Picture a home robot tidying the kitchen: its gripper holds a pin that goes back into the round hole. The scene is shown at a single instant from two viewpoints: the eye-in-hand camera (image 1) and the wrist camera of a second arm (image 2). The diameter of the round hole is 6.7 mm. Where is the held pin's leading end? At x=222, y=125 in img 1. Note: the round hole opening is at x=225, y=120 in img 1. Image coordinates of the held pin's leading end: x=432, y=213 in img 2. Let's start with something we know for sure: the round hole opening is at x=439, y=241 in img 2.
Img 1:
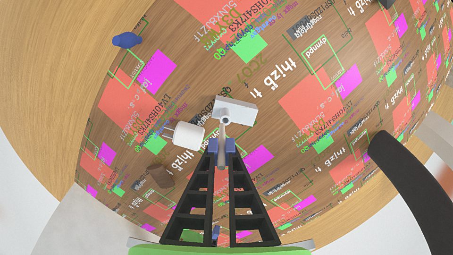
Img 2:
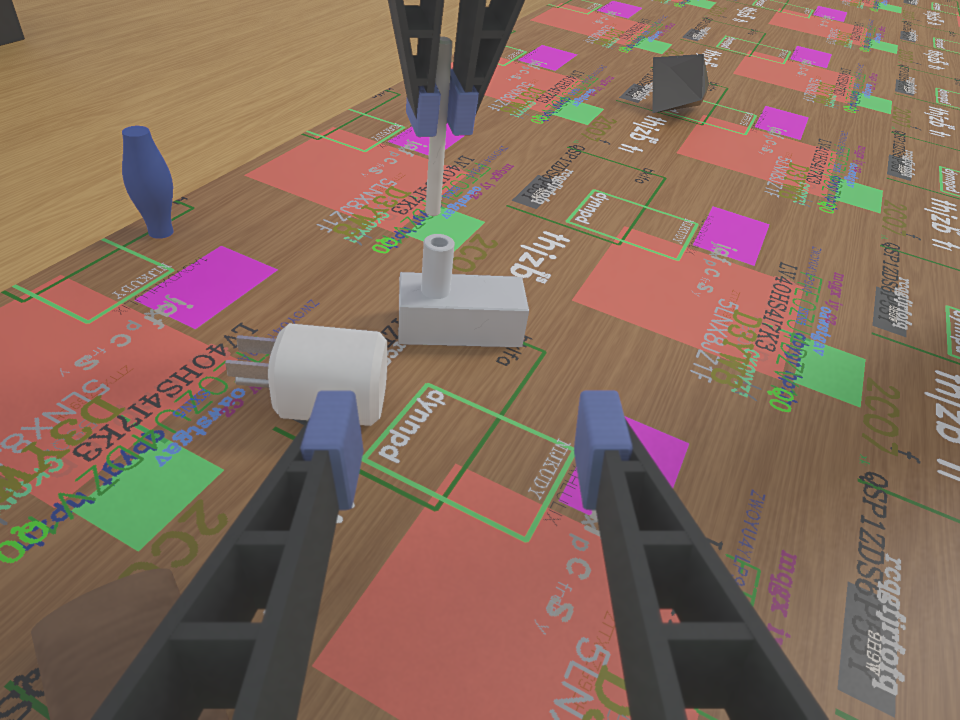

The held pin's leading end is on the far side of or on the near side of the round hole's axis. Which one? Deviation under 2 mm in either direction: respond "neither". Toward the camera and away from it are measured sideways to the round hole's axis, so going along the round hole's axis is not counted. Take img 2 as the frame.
neither
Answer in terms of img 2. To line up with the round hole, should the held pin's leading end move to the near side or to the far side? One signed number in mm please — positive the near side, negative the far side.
0.1
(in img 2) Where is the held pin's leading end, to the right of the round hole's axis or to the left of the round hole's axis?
Left
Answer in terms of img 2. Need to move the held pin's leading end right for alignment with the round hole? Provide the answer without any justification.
Yes
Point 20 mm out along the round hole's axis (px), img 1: x=225, y=129
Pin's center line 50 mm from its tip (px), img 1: x=221, y=157
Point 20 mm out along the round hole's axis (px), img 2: x=442, y=194
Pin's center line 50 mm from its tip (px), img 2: x=441, y=74
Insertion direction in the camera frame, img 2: [-0.10, 0.73, 0.67]
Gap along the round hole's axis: 11.9 mm
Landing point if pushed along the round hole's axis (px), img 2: x=431, y=240
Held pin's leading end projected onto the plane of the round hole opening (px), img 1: x=222, y=119
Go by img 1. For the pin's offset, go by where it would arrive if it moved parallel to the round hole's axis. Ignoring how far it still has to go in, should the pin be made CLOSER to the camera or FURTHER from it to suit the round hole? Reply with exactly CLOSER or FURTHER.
FURTHER
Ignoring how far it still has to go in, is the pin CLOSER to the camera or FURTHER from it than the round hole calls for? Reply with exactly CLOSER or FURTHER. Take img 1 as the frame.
CLOSER
